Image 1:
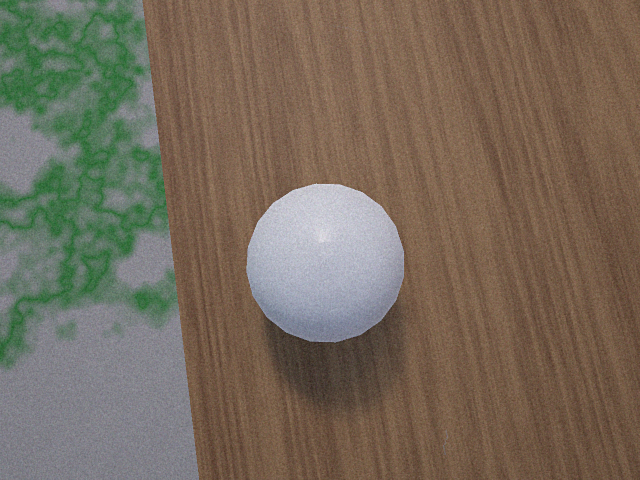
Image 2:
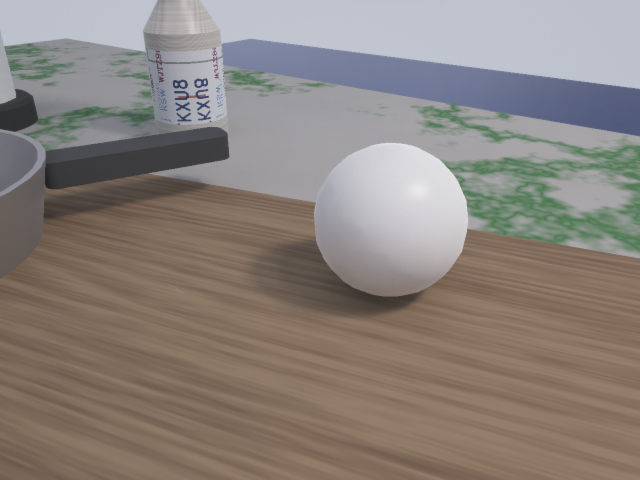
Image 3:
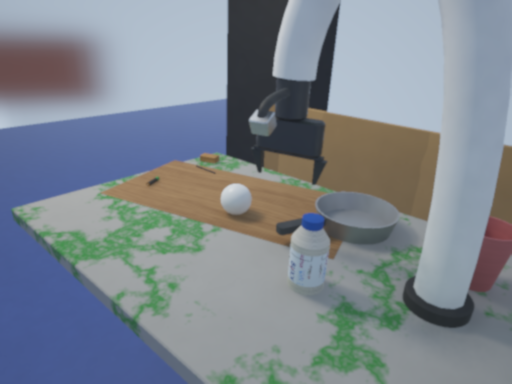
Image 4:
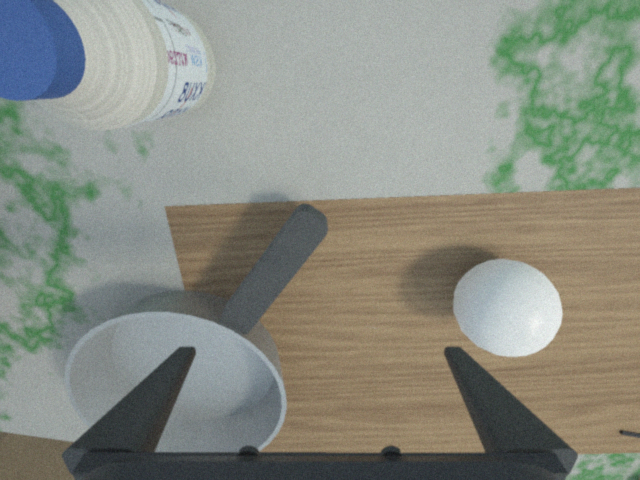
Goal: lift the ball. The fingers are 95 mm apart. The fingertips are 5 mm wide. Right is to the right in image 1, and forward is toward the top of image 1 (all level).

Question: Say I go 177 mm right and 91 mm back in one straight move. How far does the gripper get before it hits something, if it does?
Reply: All the way
